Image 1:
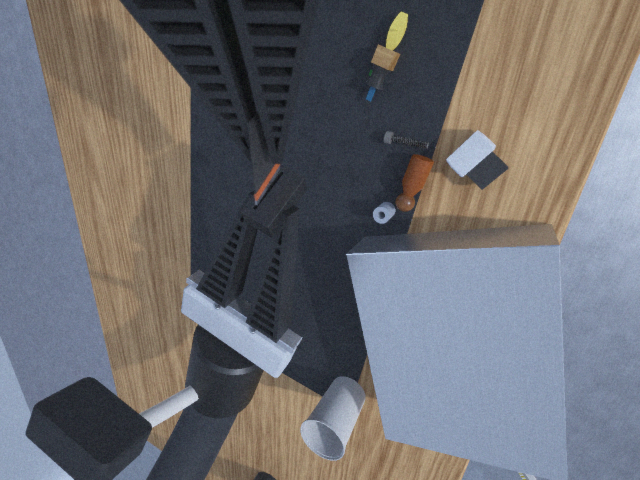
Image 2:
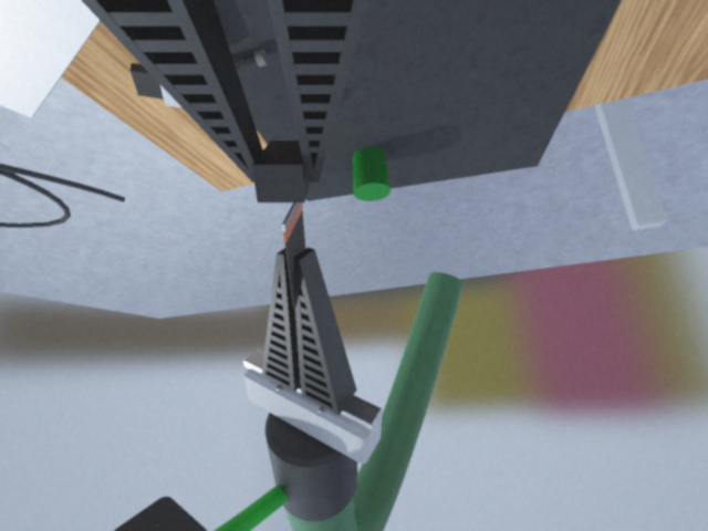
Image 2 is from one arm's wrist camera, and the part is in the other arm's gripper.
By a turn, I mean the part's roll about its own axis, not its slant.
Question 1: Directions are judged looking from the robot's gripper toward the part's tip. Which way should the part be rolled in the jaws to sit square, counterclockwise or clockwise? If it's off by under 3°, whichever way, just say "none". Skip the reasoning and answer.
Counterclockwise
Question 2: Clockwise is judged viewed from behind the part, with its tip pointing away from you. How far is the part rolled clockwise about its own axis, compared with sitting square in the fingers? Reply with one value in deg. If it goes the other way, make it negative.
20
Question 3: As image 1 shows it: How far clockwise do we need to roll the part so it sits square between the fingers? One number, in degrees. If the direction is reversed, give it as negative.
-20
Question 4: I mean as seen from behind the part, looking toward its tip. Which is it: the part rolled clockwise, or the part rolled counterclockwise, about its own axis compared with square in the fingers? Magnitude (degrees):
Clockwise, 20°
